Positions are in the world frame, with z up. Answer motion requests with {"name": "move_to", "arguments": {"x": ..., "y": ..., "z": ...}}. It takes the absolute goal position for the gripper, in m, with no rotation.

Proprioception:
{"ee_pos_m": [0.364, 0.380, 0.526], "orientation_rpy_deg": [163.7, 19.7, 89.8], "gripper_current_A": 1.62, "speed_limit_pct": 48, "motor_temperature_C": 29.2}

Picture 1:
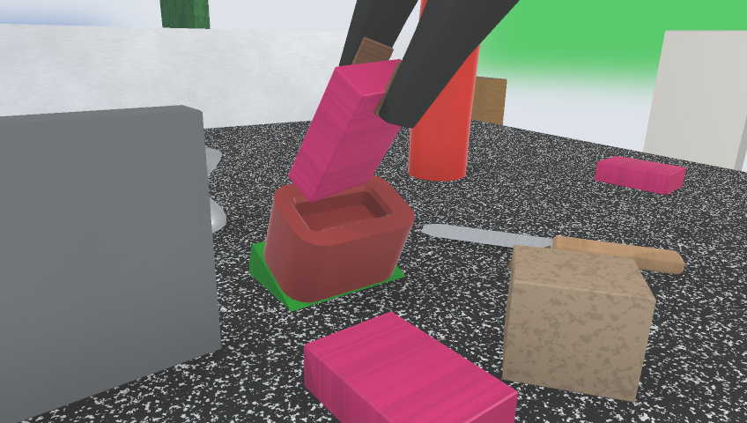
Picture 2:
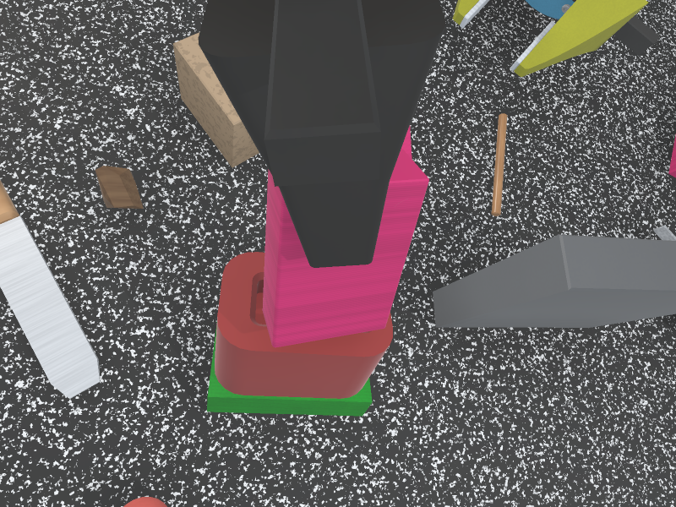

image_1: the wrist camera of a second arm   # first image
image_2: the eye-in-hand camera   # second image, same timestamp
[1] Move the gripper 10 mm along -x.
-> {"name": "move_to", "arguments": {"x": 0.354, "y": 0.380, "z": 0.526}}
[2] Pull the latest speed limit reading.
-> 48%
